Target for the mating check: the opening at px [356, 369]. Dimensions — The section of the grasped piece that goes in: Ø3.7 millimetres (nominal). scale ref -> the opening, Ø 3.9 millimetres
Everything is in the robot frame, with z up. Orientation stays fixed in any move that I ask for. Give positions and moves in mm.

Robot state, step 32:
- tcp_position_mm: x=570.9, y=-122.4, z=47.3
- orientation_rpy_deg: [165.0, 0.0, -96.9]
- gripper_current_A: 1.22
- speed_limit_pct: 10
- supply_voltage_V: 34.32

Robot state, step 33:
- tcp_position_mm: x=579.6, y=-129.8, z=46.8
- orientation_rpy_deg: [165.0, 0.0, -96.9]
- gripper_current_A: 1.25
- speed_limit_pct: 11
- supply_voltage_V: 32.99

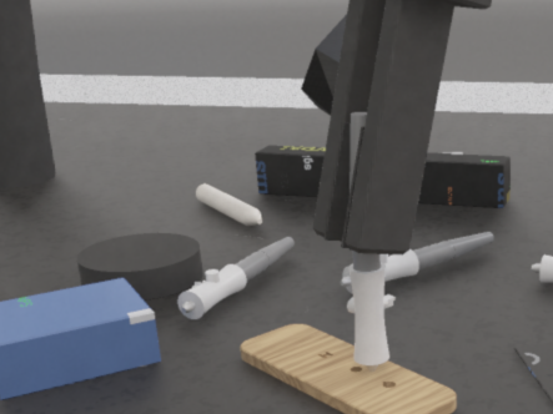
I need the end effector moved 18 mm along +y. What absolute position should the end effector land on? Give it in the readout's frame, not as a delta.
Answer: x=579.6, y=-111.8, z=46.8
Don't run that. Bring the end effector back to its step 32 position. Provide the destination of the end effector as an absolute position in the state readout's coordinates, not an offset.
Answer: x=570.9, y=-122.4, z=47.3
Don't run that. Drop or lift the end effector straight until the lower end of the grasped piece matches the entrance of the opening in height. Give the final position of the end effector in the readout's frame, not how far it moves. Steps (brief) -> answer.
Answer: Now at x=579.6, y=-129.8, z=46.8
Move by x=0.0, y=0.0, z=-0.7
x: 579.6 + 0.0 = 579.6
y: -129.8 + 0.0 = -129.8
z: 46.8 - 0.7 = 46.1
Answer: x=579.6, y=-129.8, z=46.1
